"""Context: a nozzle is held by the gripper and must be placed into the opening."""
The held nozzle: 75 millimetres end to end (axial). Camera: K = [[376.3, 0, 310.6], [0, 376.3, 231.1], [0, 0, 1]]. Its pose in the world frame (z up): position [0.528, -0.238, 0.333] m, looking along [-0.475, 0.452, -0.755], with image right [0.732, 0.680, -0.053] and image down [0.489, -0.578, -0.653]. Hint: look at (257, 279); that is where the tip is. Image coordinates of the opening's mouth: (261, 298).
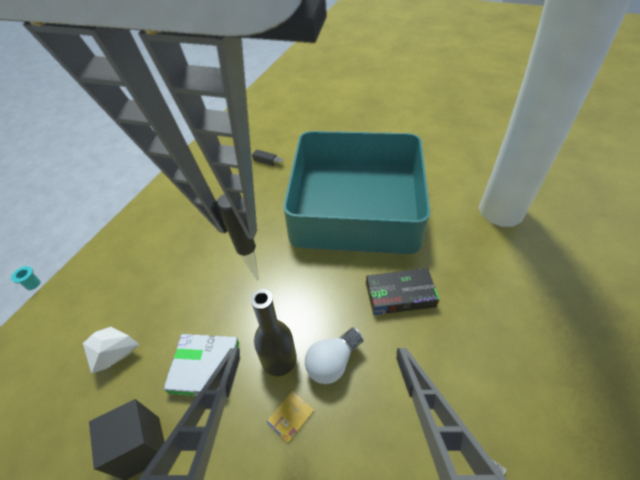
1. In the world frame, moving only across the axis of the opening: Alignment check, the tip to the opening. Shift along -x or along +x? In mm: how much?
3.0 mm -x
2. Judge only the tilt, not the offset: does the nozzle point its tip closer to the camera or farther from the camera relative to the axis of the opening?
farther
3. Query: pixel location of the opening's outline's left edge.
(254, 300)
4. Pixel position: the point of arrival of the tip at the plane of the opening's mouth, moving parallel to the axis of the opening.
(263, 301)
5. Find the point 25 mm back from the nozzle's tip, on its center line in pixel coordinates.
(249, 257)
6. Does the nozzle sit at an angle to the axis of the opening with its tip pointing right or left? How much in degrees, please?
2.4° right
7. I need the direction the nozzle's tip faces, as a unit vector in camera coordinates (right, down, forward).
[0.08, 0.61, 0.79]
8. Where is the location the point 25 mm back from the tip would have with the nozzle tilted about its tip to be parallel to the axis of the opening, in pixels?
(250, 255)
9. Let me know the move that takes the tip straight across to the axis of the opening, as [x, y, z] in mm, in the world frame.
[-3.0, 0.3, 0.0]
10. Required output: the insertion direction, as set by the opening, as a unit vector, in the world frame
[0.00, 0.00, -1.00]
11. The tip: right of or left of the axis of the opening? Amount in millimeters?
1.2 mm right
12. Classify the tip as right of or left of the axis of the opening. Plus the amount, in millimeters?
1.2 mm right
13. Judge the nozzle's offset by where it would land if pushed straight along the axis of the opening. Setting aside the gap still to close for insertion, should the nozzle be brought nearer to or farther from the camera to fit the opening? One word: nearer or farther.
farther
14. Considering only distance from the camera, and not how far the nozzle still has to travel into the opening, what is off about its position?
It is too close to the camera
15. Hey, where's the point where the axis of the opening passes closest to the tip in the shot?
(254, 276)
